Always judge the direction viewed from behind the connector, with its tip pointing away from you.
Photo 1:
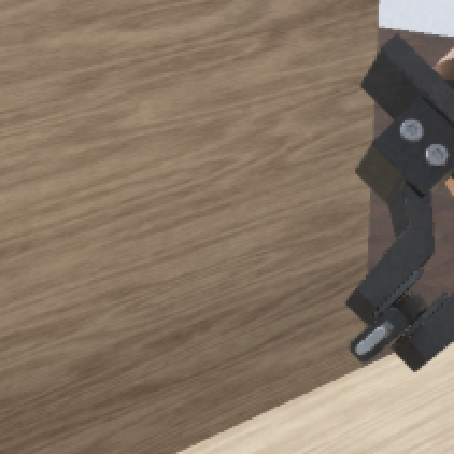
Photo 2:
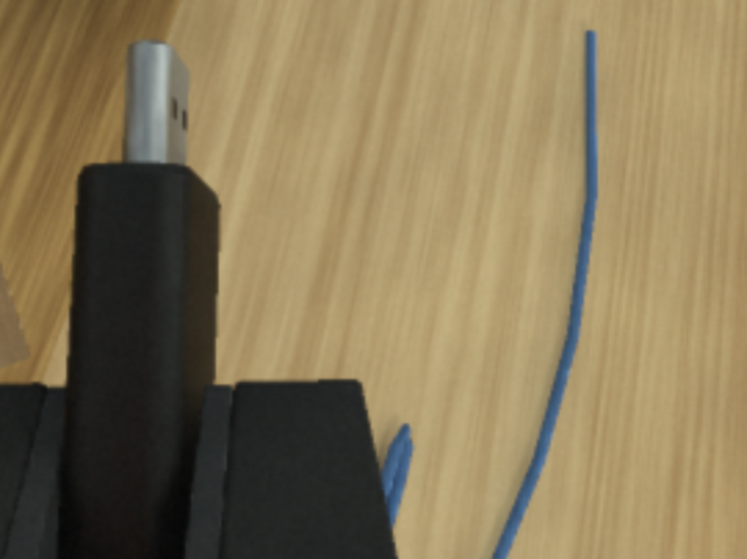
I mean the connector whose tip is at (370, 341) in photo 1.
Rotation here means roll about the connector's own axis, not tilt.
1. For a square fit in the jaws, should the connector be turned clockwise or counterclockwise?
clockwise

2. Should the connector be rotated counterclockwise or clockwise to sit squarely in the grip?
clockwise
